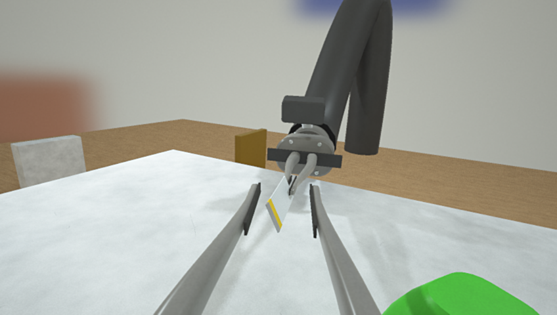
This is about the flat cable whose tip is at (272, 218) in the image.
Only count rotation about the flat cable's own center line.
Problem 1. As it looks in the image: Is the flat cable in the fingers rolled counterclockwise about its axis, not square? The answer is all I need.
yes
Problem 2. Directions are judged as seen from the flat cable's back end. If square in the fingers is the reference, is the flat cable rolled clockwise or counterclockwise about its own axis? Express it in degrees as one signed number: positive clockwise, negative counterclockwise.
+27
